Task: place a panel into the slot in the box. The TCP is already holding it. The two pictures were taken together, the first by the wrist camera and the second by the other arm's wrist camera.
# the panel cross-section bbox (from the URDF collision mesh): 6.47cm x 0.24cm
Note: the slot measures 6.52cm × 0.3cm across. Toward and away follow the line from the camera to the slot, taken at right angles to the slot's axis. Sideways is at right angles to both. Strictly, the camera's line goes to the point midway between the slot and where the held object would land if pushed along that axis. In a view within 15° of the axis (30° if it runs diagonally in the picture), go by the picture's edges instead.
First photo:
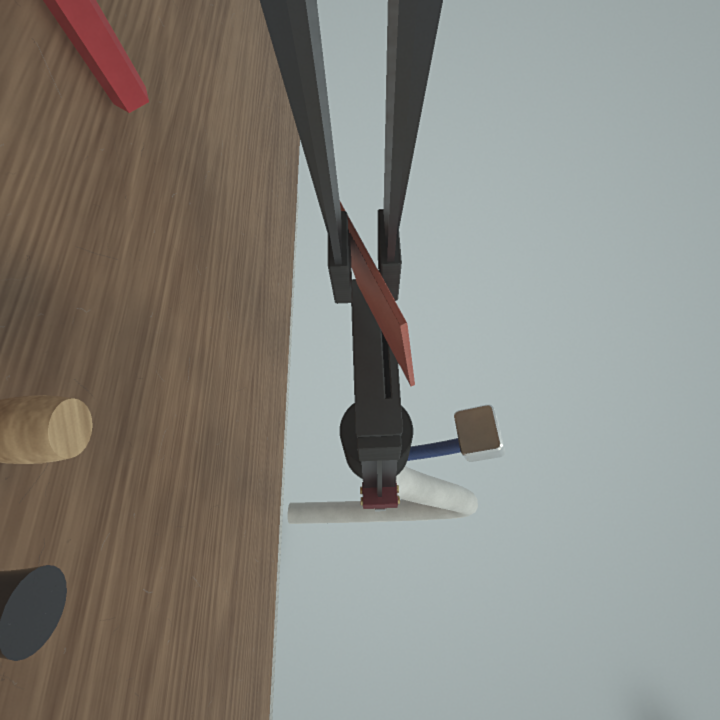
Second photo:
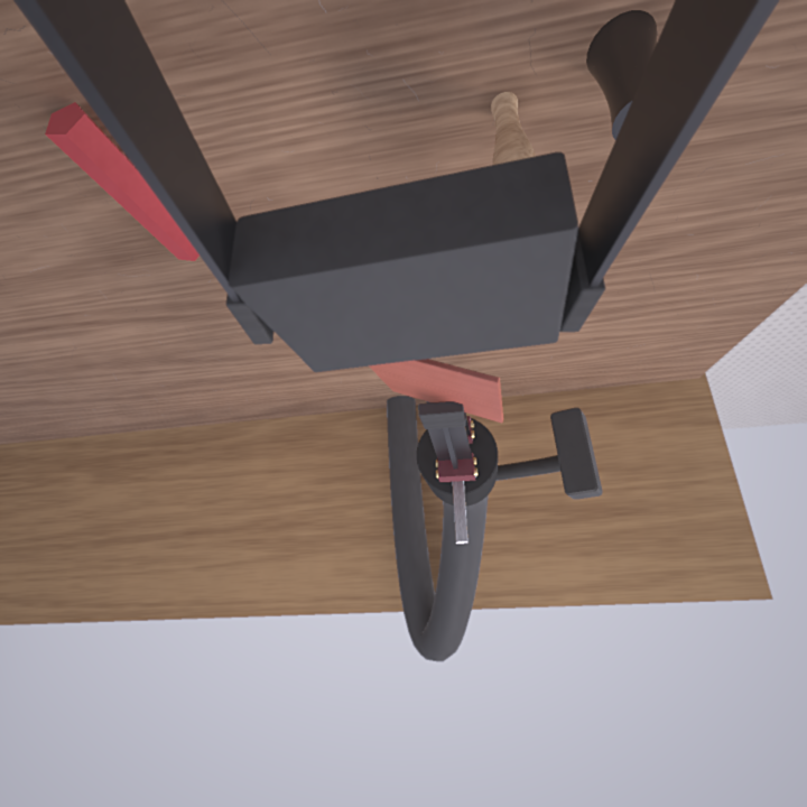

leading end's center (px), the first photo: (384, 332)
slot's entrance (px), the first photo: (384, 339)
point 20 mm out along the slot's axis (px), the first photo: (385, 325)
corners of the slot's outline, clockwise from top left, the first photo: (379, 286), (384, 286), (391, 397), (385, 397)
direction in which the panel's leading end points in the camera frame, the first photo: [0.16, 0.30, 0.94]
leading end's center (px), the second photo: (418, 359)
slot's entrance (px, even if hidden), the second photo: (410, 345)
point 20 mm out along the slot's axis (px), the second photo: (420, 367)
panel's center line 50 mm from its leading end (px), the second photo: (438, 391)
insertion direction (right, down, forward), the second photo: [-0.23, -0.35, -0.91]
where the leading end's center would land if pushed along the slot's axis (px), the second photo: (412, 344)
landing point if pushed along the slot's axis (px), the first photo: (384, 340)
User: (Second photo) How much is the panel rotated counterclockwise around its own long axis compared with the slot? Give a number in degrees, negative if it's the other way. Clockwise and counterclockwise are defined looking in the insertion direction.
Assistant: +22.3
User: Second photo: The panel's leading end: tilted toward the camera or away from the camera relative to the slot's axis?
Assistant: toward
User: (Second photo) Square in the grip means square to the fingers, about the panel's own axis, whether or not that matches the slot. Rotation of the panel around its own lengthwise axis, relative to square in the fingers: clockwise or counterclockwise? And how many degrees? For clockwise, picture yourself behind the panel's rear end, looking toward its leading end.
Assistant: counterclockwise, 22.4 degrees
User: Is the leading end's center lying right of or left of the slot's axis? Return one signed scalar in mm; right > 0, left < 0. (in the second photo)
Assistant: +0.7
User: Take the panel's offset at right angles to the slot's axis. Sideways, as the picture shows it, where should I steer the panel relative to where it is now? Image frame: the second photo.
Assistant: Further left
